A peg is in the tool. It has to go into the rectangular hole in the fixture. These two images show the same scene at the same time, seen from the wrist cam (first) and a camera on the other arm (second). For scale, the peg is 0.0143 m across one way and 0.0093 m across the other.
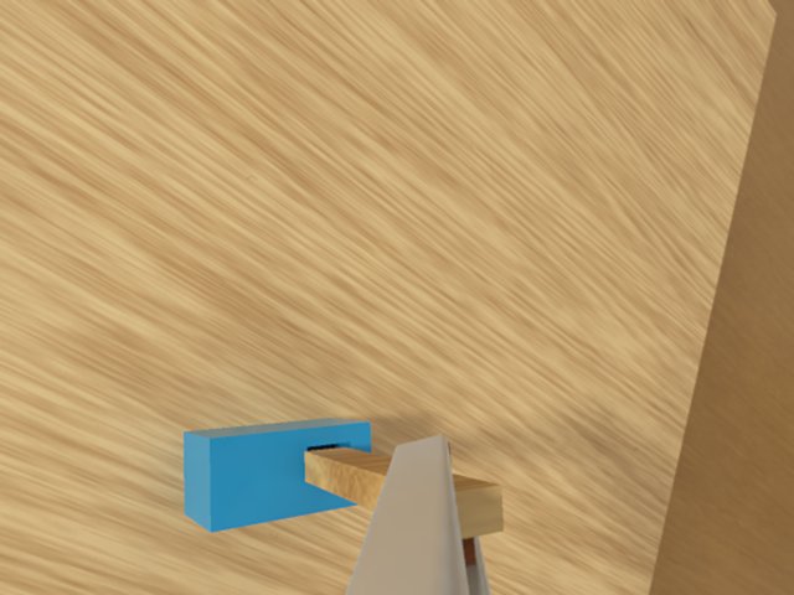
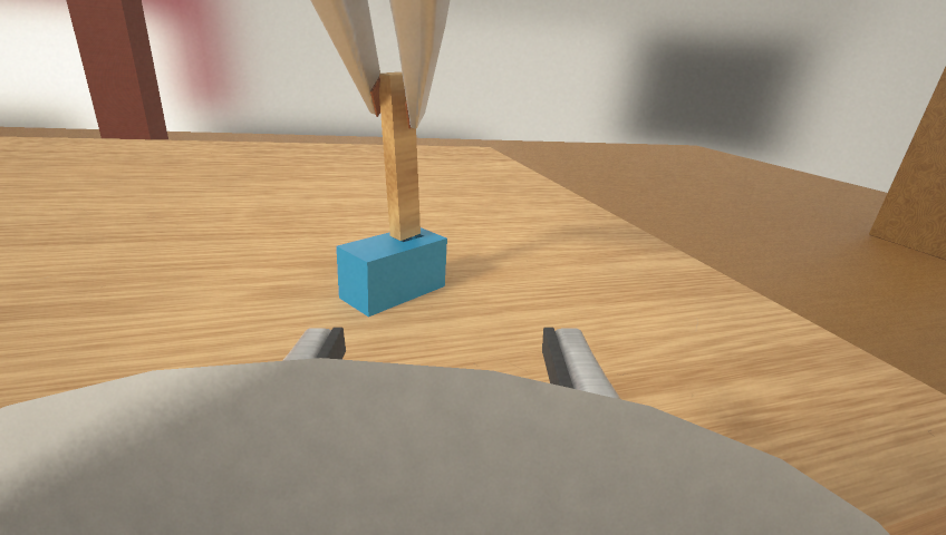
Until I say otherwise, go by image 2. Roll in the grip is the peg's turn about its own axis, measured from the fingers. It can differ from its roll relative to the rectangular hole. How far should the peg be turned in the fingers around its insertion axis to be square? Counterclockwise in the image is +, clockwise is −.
29°
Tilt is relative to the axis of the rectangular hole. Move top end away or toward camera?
away
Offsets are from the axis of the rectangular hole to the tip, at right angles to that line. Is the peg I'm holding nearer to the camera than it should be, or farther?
It's nearer than it should be.
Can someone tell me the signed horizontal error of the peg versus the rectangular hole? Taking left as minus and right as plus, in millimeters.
-1.4 mm
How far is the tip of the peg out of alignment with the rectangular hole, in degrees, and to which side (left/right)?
4 degrees, right
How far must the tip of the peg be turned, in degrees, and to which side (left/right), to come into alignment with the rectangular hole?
4 degrees, left
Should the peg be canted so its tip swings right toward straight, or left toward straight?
Left
